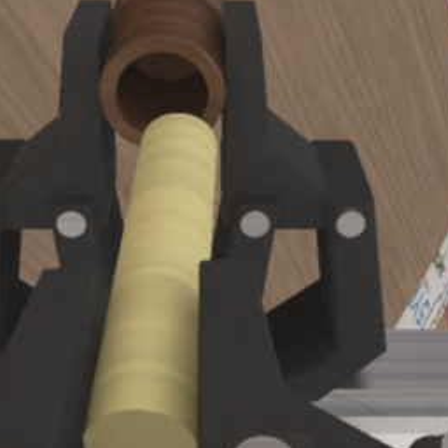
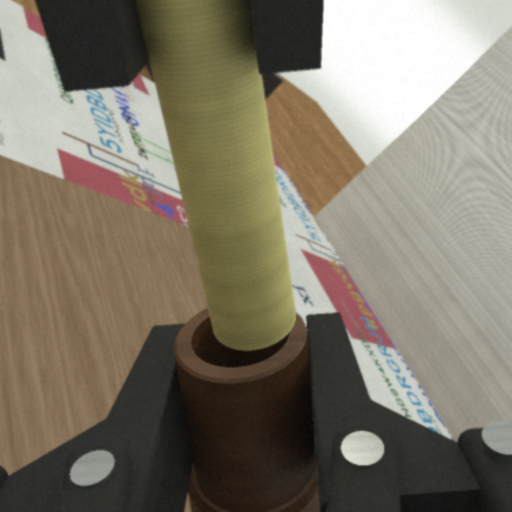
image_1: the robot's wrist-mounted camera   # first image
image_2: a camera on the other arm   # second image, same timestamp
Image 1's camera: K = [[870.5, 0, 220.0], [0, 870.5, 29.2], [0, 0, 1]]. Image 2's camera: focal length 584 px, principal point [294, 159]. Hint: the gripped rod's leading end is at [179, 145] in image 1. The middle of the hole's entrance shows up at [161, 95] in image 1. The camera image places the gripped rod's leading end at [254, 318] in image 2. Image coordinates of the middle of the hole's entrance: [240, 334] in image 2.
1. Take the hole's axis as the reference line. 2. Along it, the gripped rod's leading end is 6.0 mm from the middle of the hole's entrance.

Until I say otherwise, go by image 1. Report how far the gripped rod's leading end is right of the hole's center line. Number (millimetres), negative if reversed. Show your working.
Tip at [179, 145], hole at [161, 95]
Gap along the axis ≈ 6.0 mm
Pushed straight in, it lands at [180, 127]
Its miss has a component of 21.4 px right
Scale that way ≈ 6.71 px/mm
Offset = 21.4 / 6.71 = 3.2 mm
Final answer: 3.2
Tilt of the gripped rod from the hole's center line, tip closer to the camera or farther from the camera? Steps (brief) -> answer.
If it were straight, the gripped rod would be seen about 27° from end-on
It's seen about 34° from end-on
Its rear end leans 34 - 27 = 7° farther from the camera, so its tip points closer to the camera
Final answer: closer
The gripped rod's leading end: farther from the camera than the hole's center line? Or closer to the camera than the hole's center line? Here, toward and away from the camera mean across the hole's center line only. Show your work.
Image 1: tip at [179, 145], hole at [161, 95]
Image 2: tip at [254, 318], hole at [240, 334]
Let g be the gap along the axis, d the offset away from image 1's camera, and s the offset to the right in image 1
s ≈ 3.2 mm
In image 1 it looks 6.9 mm out along the axis: 0.41 g + 0.91 d - 0.03 s = 6.9
In image 2 it looks 1.6 mm out along the axis: 0.81 g - 0.57 d - 0.13 s = 1.6
Solving: g = 6.0 mm, d = 5.0 mm
Final answer: farther
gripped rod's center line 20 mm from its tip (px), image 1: [167, 237]
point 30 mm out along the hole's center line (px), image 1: [149, 200]
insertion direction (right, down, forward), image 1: [-0.02, -0.33, 0.94]
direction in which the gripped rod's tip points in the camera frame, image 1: [0.03, -0.45, 0.89]
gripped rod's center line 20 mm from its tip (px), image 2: [228, 184]
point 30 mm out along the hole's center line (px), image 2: [215, 131]
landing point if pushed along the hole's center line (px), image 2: [258, 357]
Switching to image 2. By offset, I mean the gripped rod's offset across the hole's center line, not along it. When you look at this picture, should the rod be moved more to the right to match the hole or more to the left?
left
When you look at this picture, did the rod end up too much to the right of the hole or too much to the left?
right
